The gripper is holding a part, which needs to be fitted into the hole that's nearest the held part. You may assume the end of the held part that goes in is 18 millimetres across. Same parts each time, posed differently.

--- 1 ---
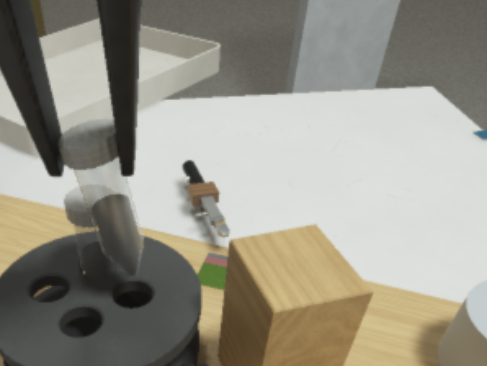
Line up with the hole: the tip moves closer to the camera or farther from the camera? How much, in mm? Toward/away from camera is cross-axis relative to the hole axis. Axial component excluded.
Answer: 2.4 mm closer
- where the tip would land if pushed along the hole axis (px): (133, 288)

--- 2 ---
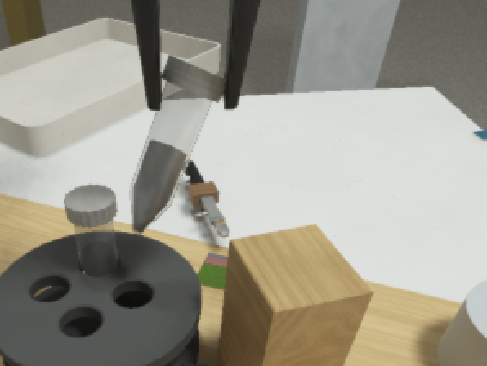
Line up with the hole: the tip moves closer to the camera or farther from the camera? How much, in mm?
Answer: 5.2 mm closer
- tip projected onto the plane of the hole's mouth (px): (140, 284)

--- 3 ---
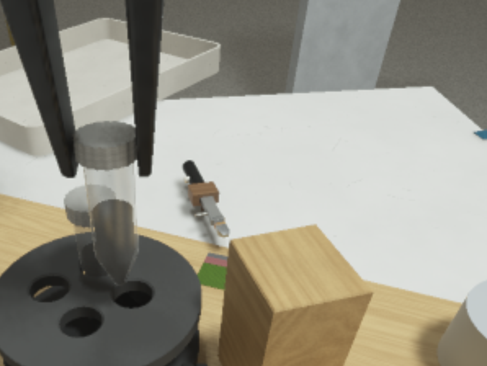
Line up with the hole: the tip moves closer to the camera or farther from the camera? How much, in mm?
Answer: 3.7 mm farther
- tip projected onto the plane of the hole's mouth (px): (121, 299)

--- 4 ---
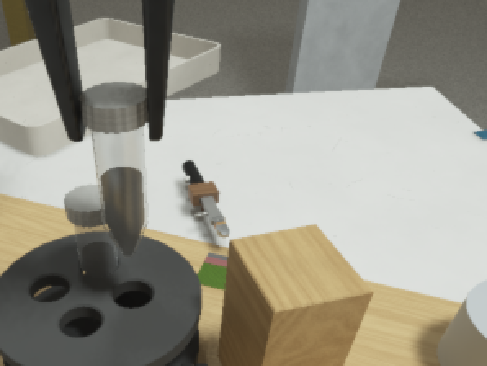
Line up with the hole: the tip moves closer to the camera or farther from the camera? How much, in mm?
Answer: 0.2 mm farther
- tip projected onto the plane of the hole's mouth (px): (131, 292)

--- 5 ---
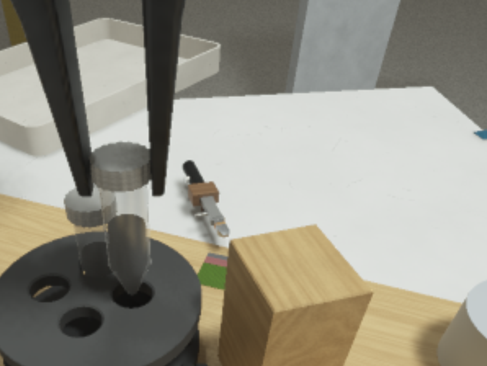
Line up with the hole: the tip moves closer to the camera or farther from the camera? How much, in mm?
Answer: 0.0 mm
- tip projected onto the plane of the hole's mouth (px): (132, 292)

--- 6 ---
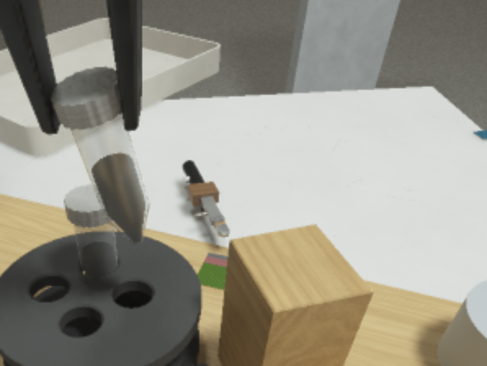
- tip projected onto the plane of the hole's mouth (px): (141, 292)

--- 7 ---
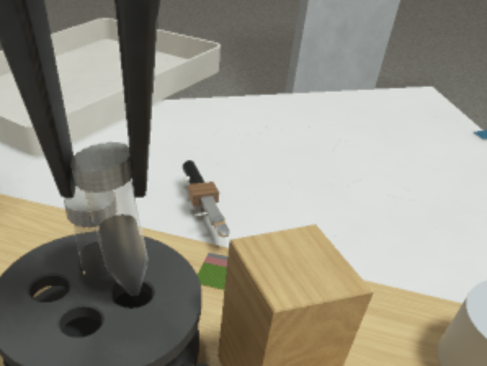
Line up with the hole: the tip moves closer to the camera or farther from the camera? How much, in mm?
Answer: 1.9 mm farther
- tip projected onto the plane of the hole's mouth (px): (134, 295)

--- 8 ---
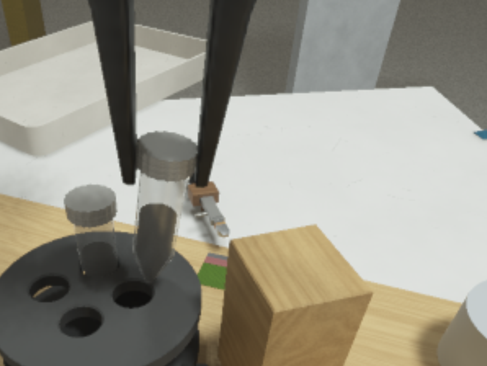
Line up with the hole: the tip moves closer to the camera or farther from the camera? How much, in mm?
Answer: 5.1 mm closer
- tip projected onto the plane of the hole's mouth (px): (149, 284)
